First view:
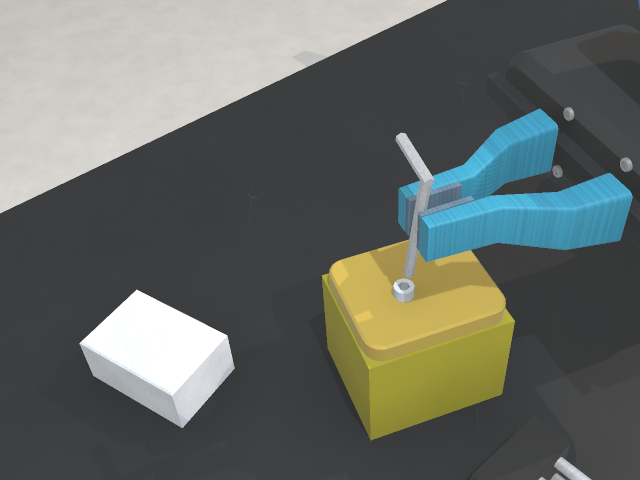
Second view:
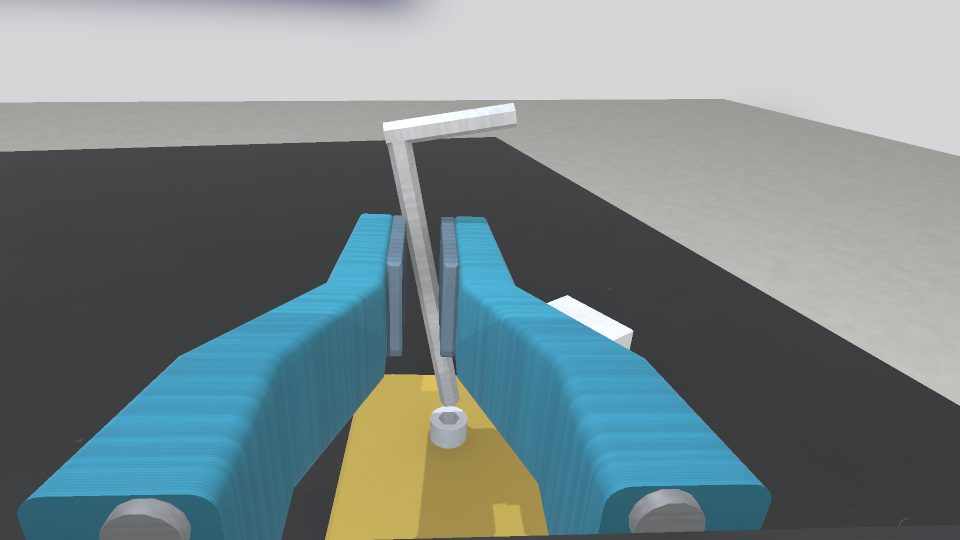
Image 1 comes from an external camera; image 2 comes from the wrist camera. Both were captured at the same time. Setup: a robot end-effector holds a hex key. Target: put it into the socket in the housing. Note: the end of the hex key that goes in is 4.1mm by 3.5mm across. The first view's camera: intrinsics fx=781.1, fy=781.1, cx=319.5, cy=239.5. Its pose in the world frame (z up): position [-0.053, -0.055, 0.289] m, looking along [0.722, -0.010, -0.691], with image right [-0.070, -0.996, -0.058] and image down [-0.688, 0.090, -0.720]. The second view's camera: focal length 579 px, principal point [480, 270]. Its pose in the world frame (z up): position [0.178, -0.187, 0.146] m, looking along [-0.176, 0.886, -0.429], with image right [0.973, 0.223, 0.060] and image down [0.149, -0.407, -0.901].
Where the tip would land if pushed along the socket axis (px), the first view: [408, 284]

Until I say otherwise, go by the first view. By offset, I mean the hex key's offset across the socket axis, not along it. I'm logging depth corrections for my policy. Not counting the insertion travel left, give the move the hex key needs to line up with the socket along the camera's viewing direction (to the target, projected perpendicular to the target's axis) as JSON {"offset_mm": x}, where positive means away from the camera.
{"offset_mm": -0.9}
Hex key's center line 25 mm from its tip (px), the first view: [415, 236]
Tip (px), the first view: [408, 274]
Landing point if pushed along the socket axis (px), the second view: [449, 423]
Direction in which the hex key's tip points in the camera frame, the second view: [0.13, 0.89, 0.44]

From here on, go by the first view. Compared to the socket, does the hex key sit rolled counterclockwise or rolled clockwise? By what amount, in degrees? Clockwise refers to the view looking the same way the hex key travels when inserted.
2 degrees counterclockwise
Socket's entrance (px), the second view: [448, 417]

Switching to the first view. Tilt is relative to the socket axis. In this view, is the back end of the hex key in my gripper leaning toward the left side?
No

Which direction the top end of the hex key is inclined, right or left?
It is inclined to the right.
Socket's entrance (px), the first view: [403, 286]
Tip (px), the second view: [450, 401]

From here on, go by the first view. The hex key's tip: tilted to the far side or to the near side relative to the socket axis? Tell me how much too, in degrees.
10 degrees to the far side

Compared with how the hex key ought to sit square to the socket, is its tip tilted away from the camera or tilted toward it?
Away from the camera
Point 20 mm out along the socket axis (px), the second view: [452, 340]
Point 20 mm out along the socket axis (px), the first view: [404, 249]

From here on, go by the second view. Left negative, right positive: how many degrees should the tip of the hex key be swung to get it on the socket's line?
-11°

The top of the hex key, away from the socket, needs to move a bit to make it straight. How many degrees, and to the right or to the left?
11° to the right
